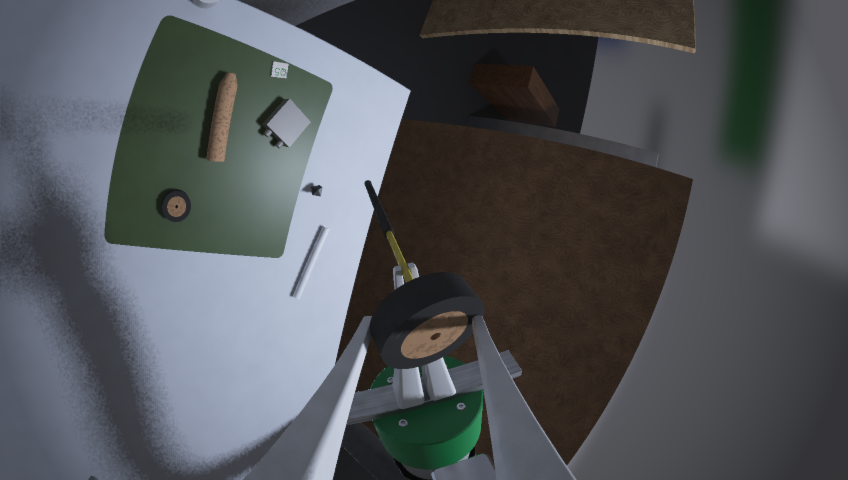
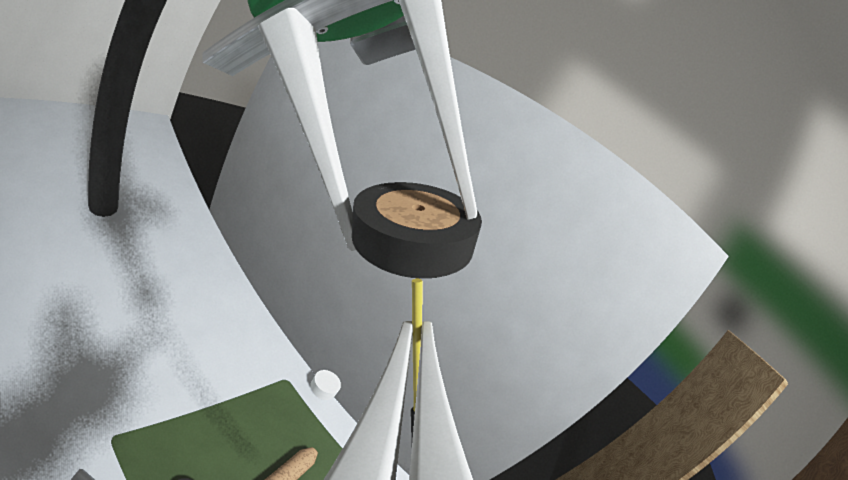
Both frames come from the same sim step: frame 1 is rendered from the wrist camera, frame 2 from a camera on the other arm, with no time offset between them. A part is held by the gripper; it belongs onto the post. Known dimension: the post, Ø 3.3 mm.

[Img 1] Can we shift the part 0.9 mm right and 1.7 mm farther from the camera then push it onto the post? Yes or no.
No. Tilt the part's back end 6 degrees left and 18 degrees closer to the camera, pivoting on its leading end. Then make that move, and guide it straight on.
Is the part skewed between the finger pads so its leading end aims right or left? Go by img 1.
Left
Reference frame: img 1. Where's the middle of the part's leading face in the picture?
(420, 310)
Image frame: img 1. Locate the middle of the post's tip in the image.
(415, 293)
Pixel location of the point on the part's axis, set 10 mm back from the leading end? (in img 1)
(433, 333)
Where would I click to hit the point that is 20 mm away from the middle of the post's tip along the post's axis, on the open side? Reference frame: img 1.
(430, 327)
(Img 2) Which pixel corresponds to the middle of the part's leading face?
(412, 241)
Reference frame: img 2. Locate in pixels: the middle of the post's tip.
(416, 280)
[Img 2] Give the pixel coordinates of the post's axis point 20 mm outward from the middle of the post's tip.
(416, 217)
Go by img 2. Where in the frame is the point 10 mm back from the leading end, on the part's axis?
(417, 212)
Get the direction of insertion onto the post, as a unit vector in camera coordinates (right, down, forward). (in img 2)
[0.00, 0.96, 0.27]
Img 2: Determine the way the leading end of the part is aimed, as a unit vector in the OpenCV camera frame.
[-0.16, 0.84, 0.52]
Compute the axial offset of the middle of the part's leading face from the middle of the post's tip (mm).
12.3 mm
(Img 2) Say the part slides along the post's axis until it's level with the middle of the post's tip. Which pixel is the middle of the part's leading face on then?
(413, 278)
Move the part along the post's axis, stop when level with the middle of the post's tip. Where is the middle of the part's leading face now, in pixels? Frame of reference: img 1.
(411, 291)
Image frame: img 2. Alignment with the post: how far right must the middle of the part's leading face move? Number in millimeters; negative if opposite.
1.2
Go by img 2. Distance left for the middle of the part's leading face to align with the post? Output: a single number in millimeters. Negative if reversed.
-1.2
